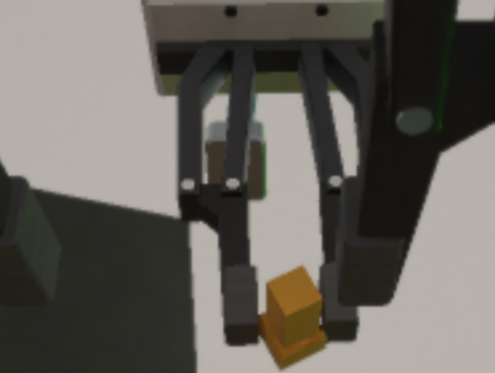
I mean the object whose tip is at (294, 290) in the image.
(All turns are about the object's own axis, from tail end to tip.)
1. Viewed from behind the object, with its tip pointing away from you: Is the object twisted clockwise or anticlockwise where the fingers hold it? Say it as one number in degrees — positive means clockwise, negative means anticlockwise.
25
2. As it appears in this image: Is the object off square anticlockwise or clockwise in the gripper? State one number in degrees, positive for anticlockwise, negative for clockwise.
25
